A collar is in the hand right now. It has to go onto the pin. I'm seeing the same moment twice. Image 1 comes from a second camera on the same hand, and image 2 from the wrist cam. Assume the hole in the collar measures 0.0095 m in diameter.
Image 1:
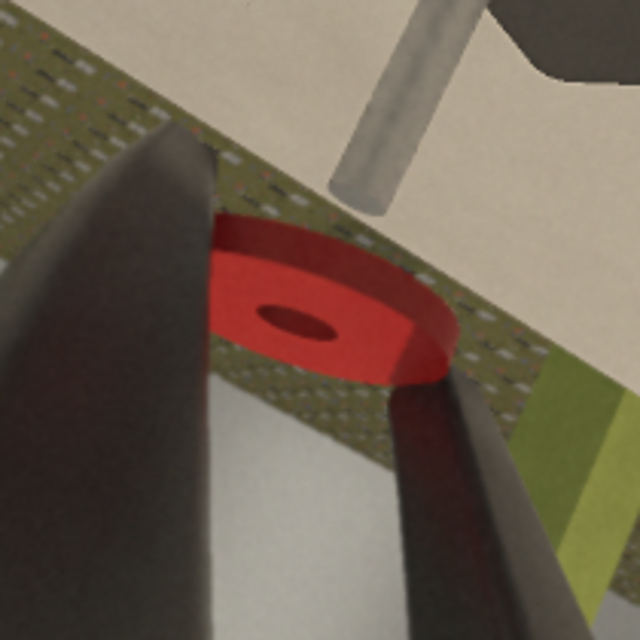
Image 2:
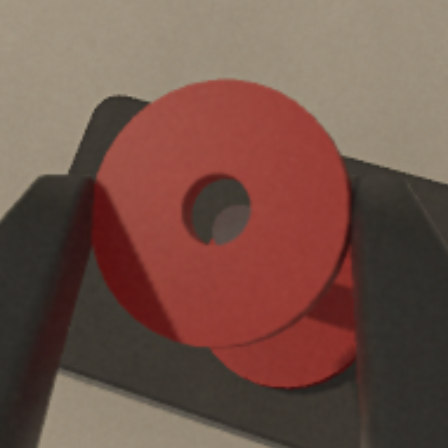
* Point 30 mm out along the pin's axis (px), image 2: x=187, y=169
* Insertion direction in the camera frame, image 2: [0.14, 0.35, 0.93]
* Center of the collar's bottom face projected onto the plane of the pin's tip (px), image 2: x=242, y=234
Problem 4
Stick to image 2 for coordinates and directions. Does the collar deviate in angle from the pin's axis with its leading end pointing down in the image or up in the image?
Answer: Up
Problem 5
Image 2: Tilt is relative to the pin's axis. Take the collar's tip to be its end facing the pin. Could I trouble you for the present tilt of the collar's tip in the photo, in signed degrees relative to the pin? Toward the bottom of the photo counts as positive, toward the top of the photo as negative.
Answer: -6°
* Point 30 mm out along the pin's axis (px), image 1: x=240, y=435
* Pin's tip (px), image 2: x=237, y=229
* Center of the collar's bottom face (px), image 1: x=309, y=286
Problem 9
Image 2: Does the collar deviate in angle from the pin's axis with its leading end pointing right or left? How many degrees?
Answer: 5° right
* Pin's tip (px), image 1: x=356, y=199
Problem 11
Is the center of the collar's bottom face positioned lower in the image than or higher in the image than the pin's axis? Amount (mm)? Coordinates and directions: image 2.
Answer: 0.8 mm lower
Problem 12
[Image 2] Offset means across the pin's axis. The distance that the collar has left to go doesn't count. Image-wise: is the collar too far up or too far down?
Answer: Too far down
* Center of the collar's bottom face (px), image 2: x=225, y=213
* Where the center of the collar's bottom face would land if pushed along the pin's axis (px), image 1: x=354, y=195
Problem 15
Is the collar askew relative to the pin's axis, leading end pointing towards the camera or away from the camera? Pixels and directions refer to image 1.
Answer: Away
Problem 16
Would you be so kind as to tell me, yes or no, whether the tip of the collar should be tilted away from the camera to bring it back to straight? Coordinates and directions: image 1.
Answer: No
